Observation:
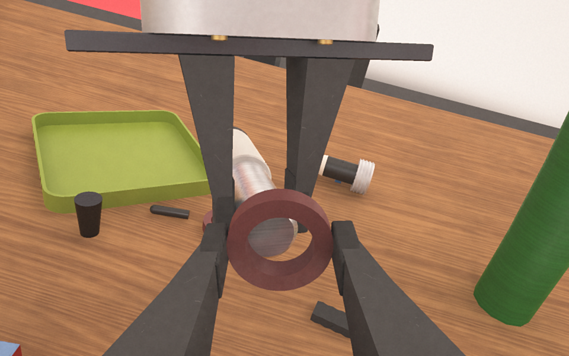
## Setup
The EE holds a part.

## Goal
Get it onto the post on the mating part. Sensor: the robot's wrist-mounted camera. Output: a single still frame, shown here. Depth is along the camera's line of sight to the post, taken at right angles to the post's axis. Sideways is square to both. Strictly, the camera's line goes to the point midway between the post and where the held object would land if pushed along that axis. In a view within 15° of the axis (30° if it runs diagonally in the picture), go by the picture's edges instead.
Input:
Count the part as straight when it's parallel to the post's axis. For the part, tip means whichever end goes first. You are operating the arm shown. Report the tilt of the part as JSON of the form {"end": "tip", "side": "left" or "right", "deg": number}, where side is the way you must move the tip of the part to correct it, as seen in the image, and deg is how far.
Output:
{"end": "tip", "side": "left", "deg": 14}
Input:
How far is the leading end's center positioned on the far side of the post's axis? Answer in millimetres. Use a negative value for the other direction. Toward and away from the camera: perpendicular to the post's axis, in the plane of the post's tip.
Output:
-1.7
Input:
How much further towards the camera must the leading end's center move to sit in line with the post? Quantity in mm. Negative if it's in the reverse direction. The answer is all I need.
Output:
-1.7
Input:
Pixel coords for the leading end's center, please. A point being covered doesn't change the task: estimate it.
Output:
(279, 233)
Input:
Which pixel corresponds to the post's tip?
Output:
(270, 235)
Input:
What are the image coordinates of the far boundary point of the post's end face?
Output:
(279, 253)
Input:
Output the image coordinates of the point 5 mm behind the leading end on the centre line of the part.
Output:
(279, 241)
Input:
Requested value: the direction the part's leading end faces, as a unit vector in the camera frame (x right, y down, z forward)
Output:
[-0.02, -0.40, 0.92]
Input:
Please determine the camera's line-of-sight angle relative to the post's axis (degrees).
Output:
32 degrees
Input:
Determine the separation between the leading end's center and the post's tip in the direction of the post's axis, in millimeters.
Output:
4.9 mm
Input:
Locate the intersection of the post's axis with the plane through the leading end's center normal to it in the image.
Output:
(273, 241)
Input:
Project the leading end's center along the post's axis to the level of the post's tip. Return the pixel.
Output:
(276, 227)
